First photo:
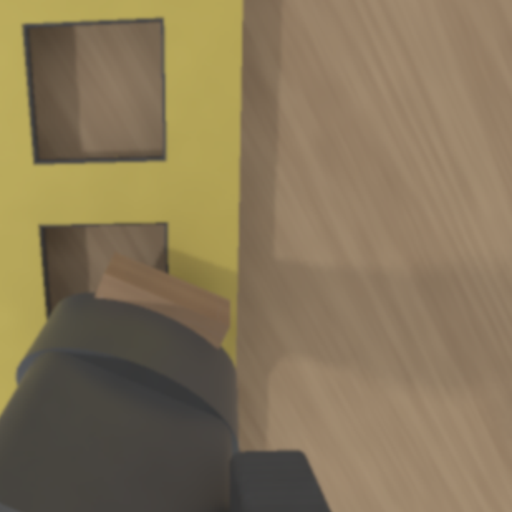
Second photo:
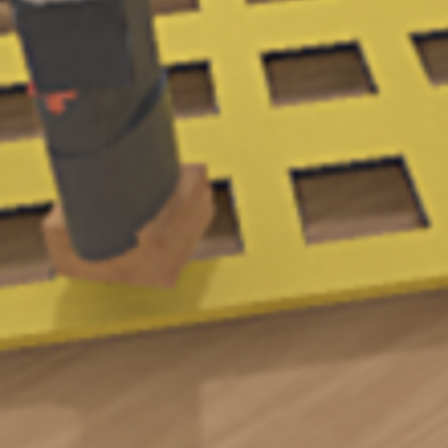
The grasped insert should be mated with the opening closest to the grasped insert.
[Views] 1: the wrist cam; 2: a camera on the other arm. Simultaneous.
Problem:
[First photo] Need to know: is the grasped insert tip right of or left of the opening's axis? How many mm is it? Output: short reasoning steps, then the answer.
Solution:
Tip at x=150, y=323, opening at x=105, y=284
Gap along the axis ≈ 2.6 mm
Pushed straight in, it lands at x=150, y=319
Its miss has a component of 49.7 px right
Scale that way ≈ 4.22 px/mm
Offset = 49.7 / 4.22 = 11.8 mm
Final answer: Right, 11.8 mm
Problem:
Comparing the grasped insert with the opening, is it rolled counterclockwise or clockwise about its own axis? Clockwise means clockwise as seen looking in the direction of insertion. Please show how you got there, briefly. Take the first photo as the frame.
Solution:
Across its tip, its midline runs from x=98, y=302 to x=202, y=345
Matched to the opening, that would run from x=95, y=322 to x=207, y=325
So it's rolled about 23° clockwise
Final answer: Clockwise
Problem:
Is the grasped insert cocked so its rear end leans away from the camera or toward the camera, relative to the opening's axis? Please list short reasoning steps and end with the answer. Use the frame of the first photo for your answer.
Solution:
If it were straight, the grasped insert would be seen about 25° from end-on
It's seen about 27° from end-on
Its rear end leans 27 - 25 = 2° away from the camera, so its tip points toward the camera
Final answer: Away
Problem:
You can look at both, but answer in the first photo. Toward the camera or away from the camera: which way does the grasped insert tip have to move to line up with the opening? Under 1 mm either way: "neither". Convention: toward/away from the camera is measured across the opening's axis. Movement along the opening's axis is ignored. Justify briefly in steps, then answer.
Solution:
The first photo: tip at x=150, y=323, opening at x=105, y=284
The second photo: tip at x=138, y=247, opening at x=176, y=221
Let g be the gap along the axis, d the offset away from the first photo's camera, and s the offset to the right in the first photo
s ≈ 11.8 mm
In the first photo it looks 6.3 mm out along the axis: 0.37 g + 0.92 d - 0.1 s = 6.3
In the second photo it looks -4.4 mm out along the axis: 0.77 g + 0.13 d - 0.62 s = -4.4
Solving: g = 2.6 mm, d = 7.1 mm
Final answer: Toward
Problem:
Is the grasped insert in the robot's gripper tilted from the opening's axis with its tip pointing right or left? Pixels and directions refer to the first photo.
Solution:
Right
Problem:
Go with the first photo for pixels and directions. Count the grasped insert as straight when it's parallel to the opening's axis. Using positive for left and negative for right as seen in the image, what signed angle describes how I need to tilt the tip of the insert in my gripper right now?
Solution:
5°
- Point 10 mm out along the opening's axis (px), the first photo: x=101, y=300
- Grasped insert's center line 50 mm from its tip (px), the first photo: x=112, y=464
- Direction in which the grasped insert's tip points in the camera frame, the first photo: [0.16, -0.31, 0.94]
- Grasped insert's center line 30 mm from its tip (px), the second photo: x=113, y=132
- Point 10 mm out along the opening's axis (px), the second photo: x=170, y=188
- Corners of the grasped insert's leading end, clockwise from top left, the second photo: x=107, y=210, x=211, y=218, x=172, y=288, x=61, y=277
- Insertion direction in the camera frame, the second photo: [0.06, 0.72, 0.70]
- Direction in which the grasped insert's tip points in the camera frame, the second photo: [0.09, 0.77, 0.63]
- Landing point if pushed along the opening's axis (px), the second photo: x=140, y=255
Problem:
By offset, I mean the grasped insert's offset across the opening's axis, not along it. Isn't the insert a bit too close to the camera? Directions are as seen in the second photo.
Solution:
Yes
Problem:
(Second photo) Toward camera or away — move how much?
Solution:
9.8 mm away from the camera.
